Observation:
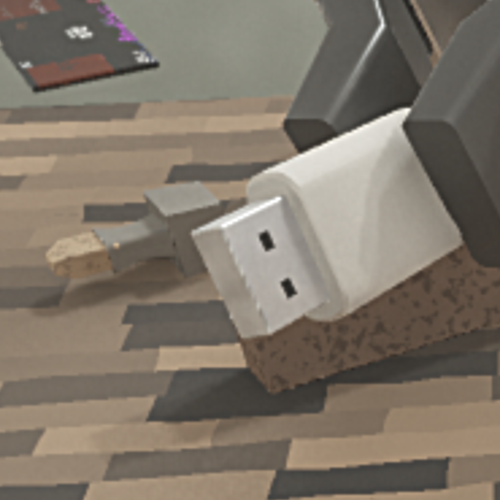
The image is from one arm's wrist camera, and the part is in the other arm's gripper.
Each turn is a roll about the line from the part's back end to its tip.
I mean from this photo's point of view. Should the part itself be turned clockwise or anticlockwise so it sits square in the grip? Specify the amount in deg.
clockwise, 11.0°

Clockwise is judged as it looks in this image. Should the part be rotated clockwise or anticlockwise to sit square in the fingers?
clockwise

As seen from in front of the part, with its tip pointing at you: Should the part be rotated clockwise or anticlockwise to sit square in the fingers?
clockwise
